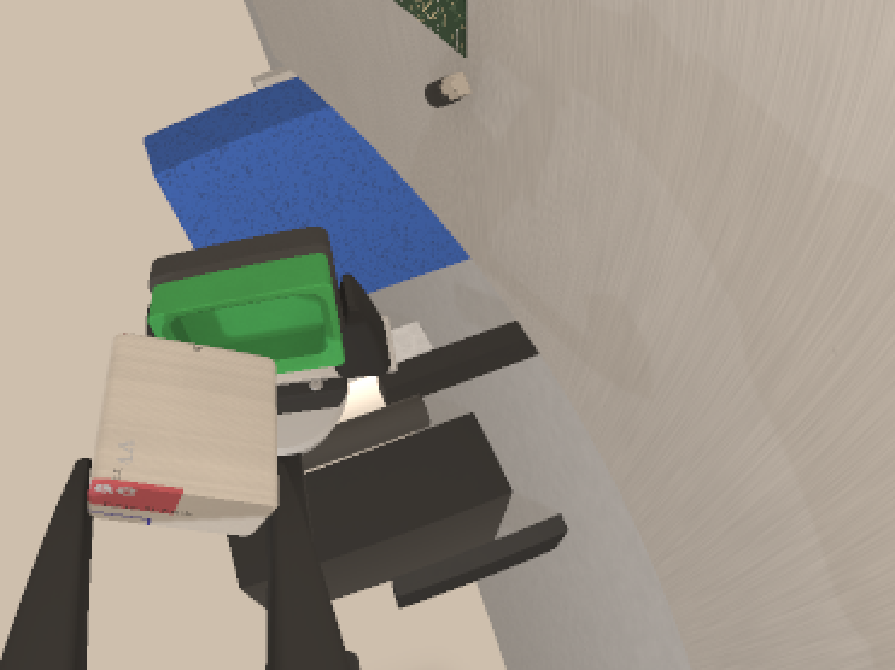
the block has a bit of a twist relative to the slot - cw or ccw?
cw

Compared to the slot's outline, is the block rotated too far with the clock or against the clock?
with

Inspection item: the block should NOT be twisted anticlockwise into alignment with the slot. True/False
False

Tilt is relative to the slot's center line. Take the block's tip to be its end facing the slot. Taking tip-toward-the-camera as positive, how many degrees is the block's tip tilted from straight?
5 degrees

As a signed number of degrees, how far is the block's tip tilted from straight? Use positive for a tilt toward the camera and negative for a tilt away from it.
+5°

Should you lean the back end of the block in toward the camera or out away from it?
toward

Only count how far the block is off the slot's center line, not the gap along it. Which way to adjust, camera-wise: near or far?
Far.

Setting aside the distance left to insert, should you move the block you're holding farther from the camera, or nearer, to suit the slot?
Farther

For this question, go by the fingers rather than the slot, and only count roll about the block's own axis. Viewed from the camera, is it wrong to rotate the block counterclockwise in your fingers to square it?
No

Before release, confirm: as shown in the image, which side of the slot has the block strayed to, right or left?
Left
